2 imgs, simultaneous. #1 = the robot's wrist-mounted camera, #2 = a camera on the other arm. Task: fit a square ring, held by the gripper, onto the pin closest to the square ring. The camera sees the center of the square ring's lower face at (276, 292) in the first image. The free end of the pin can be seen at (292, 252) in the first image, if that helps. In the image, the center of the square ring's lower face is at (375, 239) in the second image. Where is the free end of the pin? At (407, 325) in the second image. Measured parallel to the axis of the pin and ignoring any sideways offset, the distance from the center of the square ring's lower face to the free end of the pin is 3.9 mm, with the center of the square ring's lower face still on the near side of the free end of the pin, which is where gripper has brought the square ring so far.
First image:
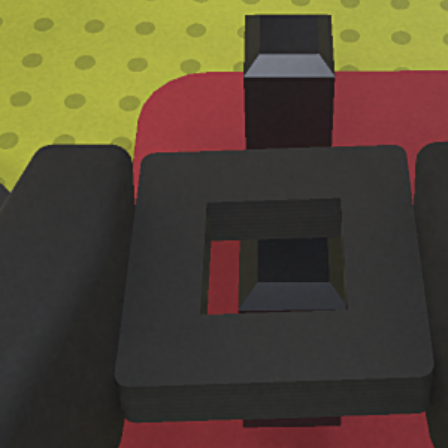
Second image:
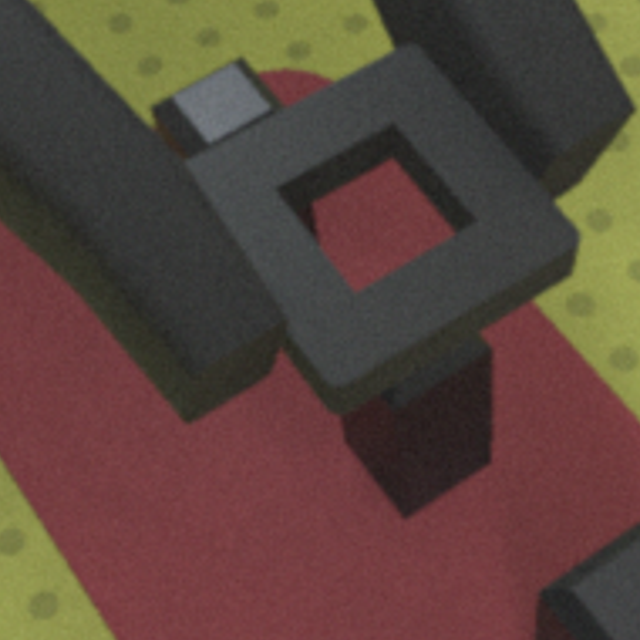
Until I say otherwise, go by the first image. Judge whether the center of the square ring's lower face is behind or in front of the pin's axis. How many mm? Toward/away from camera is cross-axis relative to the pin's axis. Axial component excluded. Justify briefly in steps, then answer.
The first image: lower end at (276, 292), pin at (292, 252)
The second image: lower end at (375, 239), pin at (407, 325)
Let g be the gap along the axis, d the offset away from the first image's camera, and s the offset to the right in the first image
s ≈ -1.7 mm
In the first image it looks -3.9 mm out along the axis: 0.58 g + 0.81 d + 0.01 s = -3.9
In the second image it looks 8.3 mm out along the axis: 0.52 g - 0.74 d - 0.43 s = 8.3
Solving: g = 3.8 mm, d = -7.5 mm
=> 7.5 mm in front
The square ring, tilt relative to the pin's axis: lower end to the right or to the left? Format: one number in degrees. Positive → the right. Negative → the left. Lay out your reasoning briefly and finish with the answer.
Lower end at (276, 292)
10 mm back along its center line: (272, 224)
If it were straight, that would be at (276, 230)
The difference has a component of 4.2 px to the left
At about 10.84 px/mm, that's 4.2 / 10.84 = 0.4 mm
Its top leans asin(0.4 / 10) = 2° that way, so its lower end points to the right
=> 2
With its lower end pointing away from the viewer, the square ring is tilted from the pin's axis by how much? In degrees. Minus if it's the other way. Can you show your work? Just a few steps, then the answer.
If it were straight, the square ring would be seen about 34° from end-on
It's seen about 37° from end-on
Its top leans 37 - 34 = 3° away from the viewer, so its lower end points toward the viewer
=> -3
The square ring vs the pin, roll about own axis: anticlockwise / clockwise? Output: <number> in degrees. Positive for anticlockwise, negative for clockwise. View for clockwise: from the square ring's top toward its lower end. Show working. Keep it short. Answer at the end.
Across its lower end, its midline runs from (136, 297) to (416, 287)
Matched to the pin, that would run from (136, 297) to (416, 287)
So it's rolled about 0°
=> 0
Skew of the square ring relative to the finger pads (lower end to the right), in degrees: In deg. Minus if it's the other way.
2
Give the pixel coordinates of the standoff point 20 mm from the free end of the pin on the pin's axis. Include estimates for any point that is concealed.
(294, 124)
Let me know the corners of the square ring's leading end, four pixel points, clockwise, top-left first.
(148, 191), (403, 183), (432, 415), (121, 425)
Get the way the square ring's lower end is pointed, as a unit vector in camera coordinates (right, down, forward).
[0.03, 0.79, 0.62]
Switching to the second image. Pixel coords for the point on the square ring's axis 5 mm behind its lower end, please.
(375, 210)
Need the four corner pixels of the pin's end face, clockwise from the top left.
(352, 318), (416, 279), (462, 333), (397, 374)
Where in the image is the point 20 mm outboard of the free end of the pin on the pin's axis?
(396, 201)
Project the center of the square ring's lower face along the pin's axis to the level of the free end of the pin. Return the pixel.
(377, 262)
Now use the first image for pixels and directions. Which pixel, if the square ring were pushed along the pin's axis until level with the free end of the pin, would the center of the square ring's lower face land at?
(276, 314)
